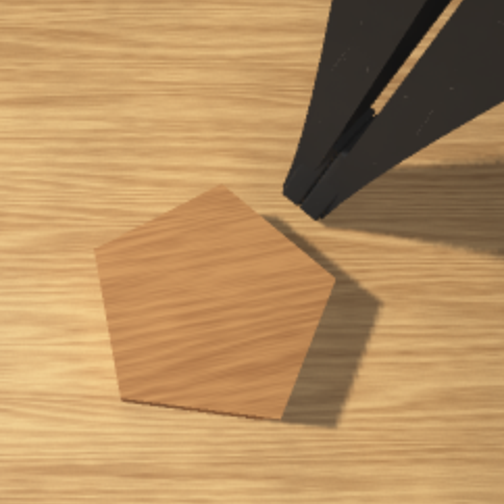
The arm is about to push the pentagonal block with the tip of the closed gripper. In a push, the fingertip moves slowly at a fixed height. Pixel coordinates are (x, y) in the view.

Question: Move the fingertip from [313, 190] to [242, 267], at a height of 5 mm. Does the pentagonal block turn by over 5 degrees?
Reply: No.
